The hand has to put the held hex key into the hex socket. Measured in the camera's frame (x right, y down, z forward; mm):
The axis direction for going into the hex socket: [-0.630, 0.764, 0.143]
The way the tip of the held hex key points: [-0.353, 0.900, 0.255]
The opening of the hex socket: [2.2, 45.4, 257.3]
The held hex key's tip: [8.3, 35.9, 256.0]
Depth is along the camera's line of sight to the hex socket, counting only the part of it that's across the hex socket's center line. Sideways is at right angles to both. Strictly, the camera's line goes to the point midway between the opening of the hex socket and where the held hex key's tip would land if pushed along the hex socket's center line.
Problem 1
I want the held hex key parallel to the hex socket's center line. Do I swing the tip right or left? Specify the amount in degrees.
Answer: left, 16.5°
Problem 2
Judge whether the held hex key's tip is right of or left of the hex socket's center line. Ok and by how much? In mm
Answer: left, 1.3 mm
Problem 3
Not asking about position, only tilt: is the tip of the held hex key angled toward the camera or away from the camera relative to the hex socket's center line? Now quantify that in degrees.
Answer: away, 9.3°
